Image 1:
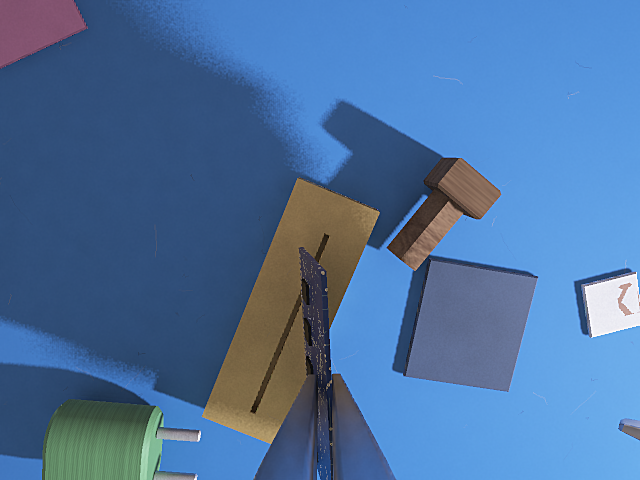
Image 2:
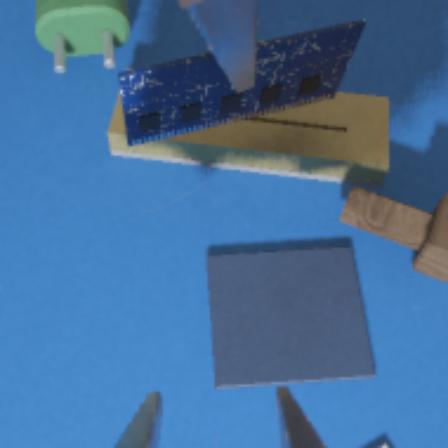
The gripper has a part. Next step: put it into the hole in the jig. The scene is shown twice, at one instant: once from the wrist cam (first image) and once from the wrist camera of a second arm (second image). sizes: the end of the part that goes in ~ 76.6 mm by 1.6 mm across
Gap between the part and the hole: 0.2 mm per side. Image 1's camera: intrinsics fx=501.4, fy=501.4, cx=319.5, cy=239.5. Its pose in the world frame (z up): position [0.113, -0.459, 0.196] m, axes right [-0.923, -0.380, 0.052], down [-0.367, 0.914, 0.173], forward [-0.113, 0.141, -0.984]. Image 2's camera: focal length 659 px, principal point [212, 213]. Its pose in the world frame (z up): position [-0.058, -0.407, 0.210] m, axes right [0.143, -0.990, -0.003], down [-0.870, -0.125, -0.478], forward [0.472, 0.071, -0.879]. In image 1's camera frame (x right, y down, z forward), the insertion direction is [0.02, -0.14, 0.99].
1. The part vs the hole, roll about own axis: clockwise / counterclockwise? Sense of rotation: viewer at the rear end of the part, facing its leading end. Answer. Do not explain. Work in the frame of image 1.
counterclockwise

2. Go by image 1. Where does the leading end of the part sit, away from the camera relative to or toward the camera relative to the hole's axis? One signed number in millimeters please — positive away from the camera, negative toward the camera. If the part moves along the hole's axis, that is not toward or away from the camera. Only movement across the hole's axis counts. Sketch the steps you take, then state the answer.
Image 1: leading end at [306, 348], hole at [288, 326]
Image 2: leading end at [233, 120], hole at [242, 117]
Let g be the gap along the axis, d the offset away from image 1's camera, and s the offset to the right in image 1
s ≈ 8.1 mm
In image 1 it looks 6.2 mm out along the axis: 0.32 g + 0.95 d - 0.06 s = 6.2
In image 2 it looks -1.4 mm out along the axis: 0.66 g - 0.1 d - 0.74 s = -1.4
Solving: g = 7.6 mm, d = 4.5 mm
Final answer: 4.5

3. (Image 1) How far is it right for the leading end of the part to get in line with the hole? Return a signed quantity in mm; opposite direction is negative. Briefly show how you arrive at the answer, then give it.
Leading end at [306, 348], hole at [288, 326]
Gap along the axis ≈ 7.7 mm
Pushed straight in, it lands at [307, 341]
Its miss has a component of 21.1 px right
Scale that way ≈ 2.59 px/mm
Offset = 21.1 / 2.59 = 8.1 mm
Final answer: -8.1

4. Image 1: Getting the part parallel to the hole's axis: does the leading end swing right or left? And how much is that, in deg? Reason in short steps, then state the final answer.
Leading end at [306, 348]
30 mm back along its center line: [321, 382]
If it were straight, that would be at [301, 382]
The difference has a component of 19.4 px right
At about 3.19 px/mm, that's 19.4 / 3.19 = 6.1 mm
Its rear end leans asin(6.1 / 30) = 12° that way, so its leading end points left
Final answer: right, 12°
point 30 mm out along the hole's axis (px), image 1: [281, 355]
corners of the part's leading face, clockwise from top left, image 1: [298, 251], [303, 251], [313, 439], [309, 440]
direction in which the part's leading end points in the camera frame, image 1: [-0.18, -0.14, 0.97]
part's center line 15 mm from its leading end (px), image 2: [236, 98]
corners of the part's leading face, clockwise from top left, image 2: [131, 142], [328, 96], [329, 99], [133, 146]
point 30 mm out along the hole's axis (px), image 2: [247, 57]
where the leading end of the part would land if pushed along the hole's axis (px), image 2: [232, 134]
